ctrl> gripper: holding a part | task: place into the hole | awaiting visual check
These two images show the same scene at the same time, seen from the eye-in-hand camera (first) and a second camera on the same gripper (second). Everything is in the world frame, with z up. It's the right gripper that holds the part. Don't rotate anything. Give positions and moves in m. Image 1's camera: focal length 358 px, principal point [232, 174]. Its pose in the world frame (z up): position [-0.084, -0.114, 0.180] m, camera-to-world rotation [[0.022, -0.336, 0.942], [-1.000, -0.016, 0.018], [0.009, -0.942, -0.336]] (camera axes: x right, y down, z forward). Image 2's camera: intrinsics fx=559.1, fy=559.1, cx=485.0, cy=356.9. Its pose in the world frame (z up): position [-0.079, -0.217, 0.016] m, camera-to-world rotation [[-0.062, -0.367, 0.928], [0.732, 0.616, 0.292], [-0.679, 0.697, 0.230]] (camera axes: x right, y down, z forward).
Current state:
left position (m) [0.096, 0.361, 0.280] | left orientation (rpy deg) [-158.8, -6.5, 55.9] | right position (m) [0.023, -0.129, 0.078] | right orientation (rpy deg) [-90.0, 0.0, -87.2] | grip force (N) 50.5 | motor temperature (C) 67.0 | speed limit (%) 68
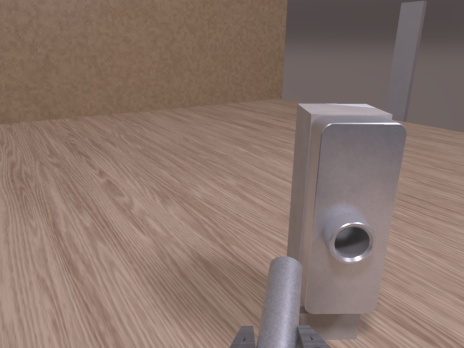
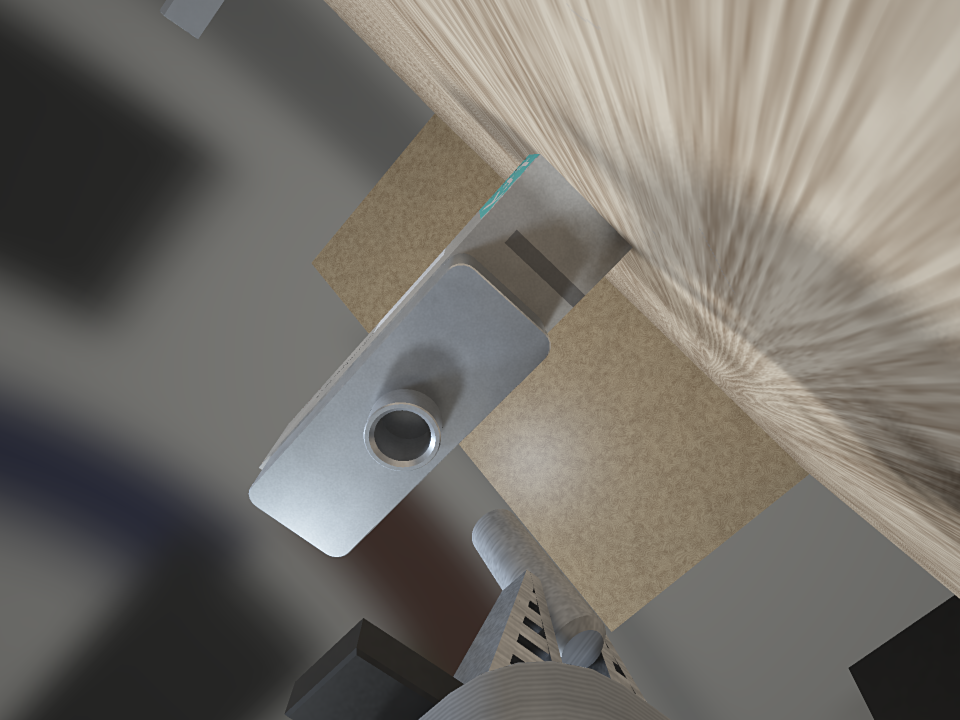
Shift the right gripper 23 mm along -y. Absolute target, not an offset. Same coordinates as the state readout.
[0.023, -0.152, 0.078]
